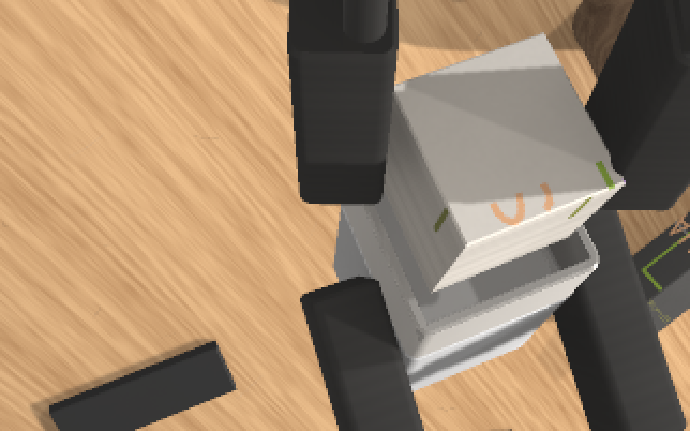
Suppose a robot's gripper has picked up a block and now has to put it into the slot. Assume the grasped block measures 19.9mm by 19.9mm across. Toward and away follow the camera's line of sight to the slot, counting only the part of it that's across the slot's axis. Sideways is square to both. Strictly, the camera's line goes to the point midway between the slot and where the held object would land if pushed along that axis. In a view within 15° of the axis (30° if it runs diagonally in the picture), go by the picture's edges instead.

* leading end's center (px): (466, 195)
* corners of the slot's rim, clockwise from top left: (355, 161), (511, 106), (591, 258), (426, 324)
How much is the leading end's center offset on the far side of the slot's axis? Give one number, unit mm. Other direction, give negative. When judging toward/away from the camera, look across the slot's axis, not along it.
1
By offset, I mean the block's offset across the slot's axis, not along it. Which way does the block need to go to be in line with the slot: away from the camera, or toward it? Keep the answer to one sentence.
It needs to go toward the camera.
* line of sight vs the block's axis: 22°
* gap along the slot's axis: 1 mm
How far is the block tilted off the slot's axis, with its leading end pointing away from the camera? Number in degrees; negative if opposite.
1
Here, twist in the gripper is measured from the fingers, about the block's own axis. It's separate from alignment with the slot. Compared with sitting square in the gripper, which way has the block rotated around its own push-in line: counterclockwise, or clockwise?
It has rotated counterclockwise, by 24 degrees.
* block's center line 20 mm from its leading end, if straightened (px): (495, 131)
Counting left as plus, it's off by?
1 mm
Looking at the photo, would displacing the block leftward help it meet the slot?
No
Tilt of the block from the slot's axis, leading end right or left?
left
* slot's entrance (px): (471, 209)
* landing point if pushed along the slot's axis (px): (465, 198)
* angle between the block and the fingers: 7°
